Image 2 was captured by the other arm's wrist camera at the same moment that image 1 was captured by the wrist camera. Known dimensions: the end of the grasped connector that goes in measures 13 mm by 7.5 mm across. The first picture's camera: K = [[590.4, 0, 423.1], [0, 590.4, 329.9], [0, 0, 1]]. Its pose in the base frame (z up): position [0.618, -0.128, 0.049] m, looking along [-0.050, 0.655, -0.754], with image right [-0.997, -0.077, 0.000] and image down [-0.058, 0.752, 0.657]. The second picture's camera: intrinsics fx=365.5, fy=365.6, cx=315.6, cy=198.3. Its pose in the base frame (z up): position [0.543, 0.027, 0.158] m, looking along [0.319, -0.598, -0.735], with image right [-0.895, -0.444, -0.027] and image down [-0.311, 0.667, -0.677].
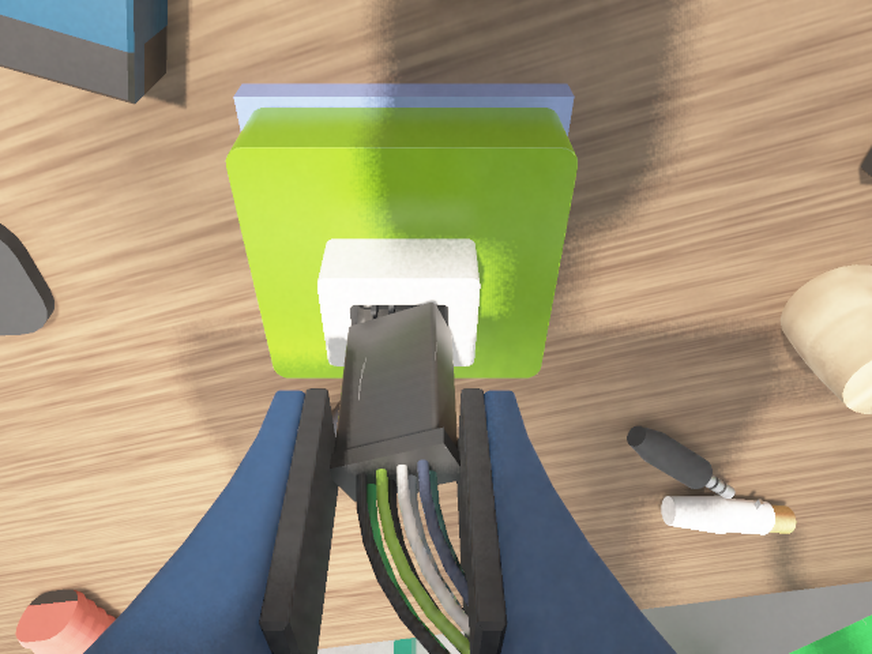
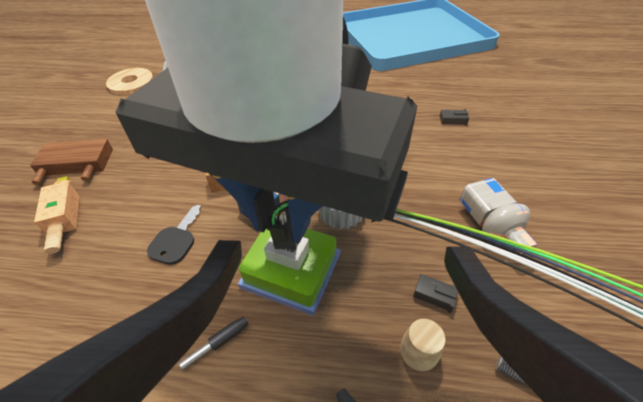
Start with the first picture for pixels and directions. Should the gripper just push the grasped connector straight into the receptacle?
Not yet. Tilt the grasped connector's rear end 5° toward the camera, pivoting on its tip. Twist it 22° clockwise, as seen from its rear end. Then push it straight in.
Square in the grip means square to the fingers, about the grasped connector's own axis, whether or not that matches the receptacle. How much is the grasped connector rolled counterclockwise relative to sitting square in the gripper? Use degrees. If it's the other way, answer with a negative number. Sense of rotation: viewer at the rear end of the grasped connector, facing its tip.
22
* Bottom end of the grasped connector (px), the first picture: (400, 330)
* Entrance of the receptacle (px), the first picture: (399, 326)
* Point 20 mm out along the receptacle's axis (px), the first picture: (394, 440)
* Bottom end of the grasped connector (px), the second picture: (286, 243)
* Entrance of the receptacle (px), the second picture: (286, 244)
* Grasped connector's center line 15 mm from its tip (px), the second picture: (282, 229)
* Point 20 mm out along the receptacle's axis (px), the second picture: (282, 222)
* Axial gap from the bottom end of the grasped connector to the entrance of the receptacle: 0.6 mm
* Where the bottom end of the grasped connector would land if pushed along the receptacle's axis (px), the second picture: (286, 244)
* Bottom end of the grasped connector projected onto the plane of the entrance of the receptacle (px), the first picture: (400, 327)
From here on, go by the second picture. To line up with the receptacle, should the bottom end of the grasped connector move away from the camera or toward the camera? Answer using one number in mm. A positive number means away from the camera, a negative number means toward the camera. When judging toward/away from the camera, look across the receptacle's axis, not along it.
0.1
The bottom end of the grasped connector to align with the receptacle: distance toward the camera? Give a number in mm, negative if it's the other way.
-0.1
